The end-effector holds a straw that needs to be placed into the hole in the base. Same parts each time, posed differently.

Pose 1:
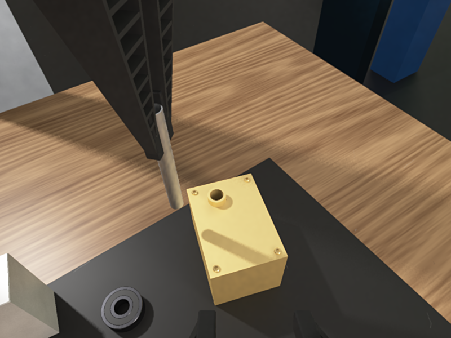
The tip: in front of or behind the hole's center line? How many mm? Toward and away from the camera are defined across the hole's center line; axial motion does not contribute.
15.5 mm in front
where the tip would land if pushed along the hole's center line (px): (180, 218)

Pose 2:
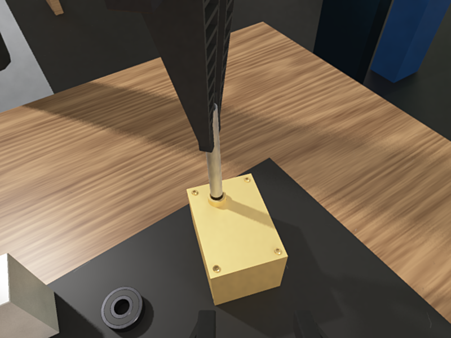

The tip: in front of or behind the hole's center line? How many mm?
0.0 mm
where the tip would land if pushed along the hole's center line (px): (216, 194)

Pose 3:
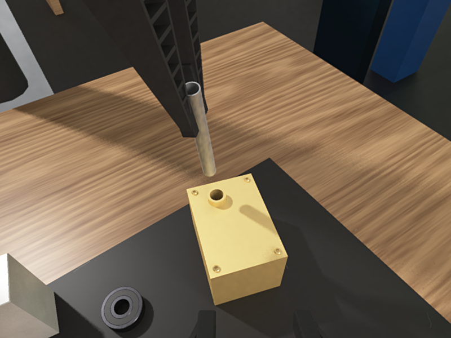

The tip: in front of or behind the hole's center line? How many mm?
3.7 mm behind
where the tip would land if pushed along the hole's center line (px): (211, 191)

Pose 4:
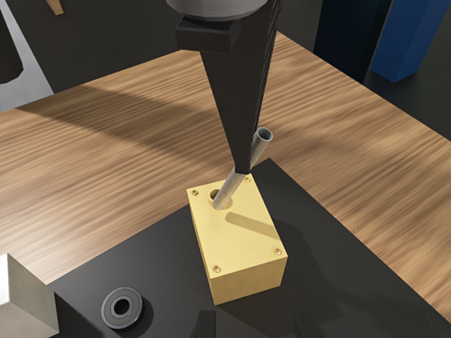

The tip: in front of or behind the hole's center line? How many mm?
12.2 mm in front
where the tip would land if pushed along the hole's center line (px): (218, 207)

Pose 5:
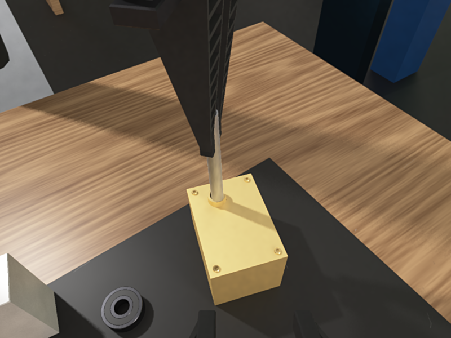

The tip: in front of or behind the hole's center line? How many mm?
2.0 mm in front
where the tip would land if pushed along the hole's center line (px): (217, 196)

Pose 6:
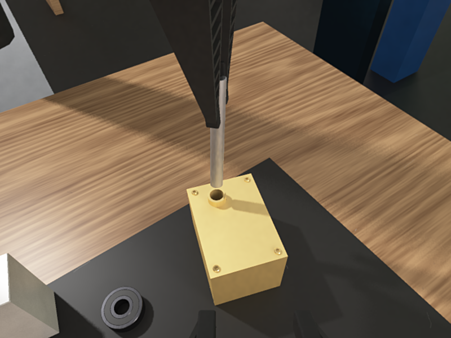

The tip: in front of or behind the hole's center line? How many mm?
1.8 mm behind
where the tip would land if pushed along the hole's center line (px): (217, 192)

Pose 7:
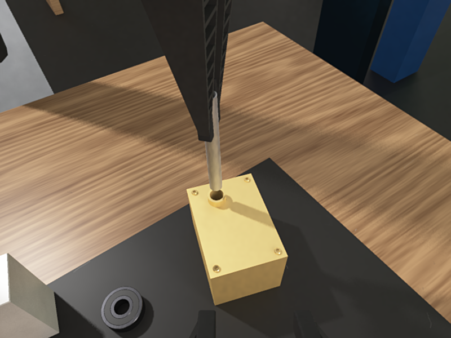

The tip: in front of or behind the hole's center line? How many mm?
0.0 mm
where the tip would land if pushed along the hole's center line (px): (216, 194)

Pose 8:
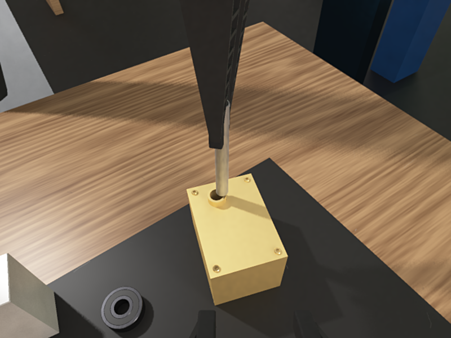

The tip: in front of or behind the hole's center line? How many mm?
1.8 mm behind
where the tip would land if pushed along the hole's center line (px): (222, 192)
